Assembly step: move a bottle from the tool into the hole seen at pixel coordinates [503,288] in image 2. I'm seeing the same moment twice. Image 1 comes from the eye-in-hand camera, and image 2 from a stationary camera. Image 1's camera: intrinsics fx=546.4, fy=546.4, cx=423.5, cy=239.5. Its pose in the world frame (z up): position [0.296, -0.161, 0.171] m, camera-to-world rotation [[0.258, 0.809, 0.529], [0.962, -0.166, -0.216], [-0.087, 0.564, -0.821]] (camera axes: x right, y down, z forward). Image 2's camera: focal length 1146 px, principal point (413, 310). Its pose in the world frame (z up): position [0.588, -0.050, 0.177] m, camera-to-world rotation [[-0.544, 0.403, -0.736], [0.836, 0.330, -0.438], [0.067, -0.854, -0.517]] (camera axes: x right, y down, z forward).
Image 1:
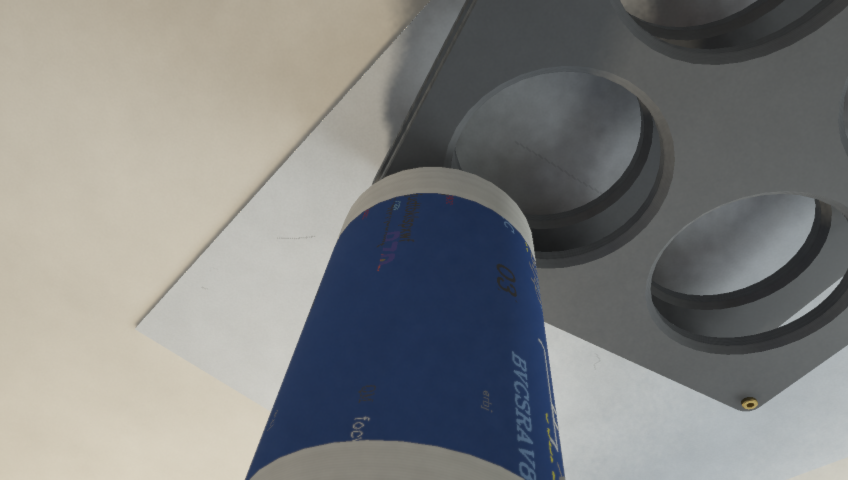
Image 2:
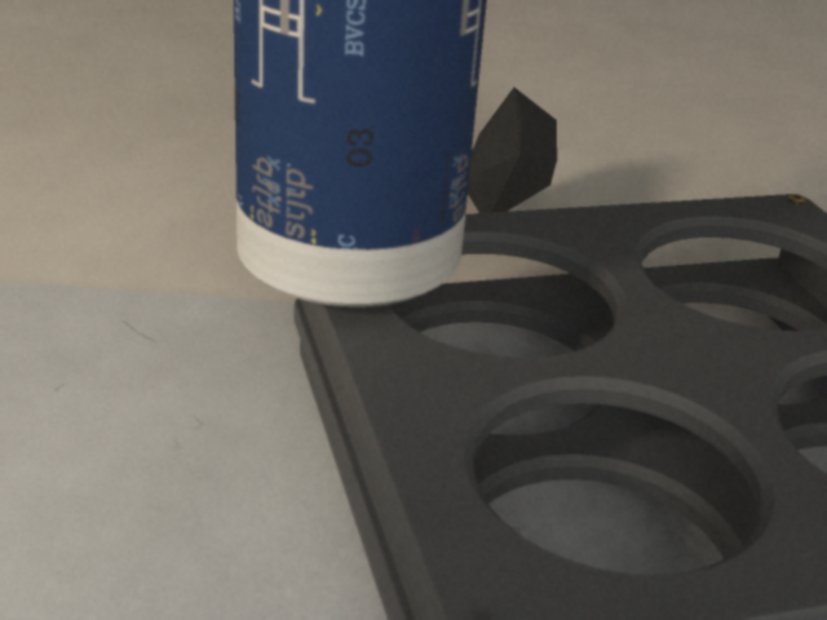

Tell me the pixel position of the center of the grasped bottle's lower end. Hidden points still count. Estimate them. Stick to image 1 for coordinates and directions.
(436, 249)
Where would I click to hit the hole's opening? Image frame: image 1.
(555, 179)
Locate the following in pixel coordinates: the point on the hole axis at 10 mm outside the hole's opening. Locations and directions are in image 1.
(559, 197)
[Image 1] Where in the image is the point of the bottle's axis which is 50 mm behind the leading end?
(420, 383)
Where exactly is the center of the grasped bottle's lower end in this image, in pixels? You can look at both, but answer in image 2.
(349, 253)
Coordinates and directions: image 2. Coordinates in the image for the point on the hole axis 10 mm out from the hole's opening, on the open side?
(507, 252)
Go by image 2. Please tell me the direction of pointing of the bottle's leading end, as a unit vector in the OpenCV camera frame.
[-0.07, 0.85, 0.52]
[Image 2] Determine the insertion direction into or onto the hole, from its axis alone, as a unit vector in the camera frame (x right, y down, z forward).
[-0.07, 0.85, 0.52]
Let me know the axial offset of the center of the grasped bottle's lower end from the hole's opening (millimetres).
3 mm
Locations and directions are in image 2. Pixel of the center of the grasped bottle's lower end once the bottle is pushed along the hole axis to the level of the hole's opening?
(349, 263)
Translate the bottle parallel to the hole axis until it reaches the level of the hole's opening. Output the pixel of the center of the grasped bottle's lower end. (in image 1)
(437, 243)
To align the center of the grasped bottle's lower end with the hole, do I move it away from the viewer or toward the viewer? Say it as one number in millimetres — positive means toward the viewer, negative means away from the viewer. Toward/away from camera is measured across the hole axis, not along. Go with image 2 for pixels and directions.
6
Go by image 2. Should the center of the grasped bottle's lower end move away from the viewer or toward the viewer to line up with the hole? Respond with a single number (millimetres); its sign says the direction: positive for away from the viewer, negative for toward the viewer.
-6
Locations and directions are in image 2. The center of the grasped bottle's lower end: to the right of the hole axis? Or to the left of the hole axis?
left
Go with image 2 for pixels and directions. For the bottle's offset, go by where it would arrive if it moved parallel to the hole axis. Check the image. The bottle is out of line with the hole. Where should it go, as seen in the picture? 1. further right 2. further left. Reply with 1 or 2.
1
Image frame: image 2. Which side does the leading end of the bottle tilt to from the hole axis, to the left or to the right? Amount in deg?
0°
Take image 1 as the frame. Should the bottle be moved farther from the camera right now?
No
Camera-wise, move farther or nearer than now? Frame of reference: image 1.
Nearer
